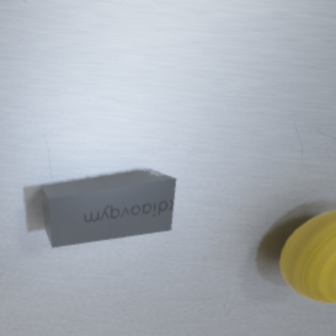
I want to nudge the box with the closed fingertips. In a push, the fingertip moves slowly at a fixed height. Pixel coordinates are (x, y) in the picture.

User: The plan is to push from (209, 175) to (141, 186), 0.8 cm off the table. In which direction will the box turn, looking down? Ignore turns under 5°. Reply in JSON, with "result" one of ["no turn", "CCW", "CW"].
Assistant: {"result": "no turn"}
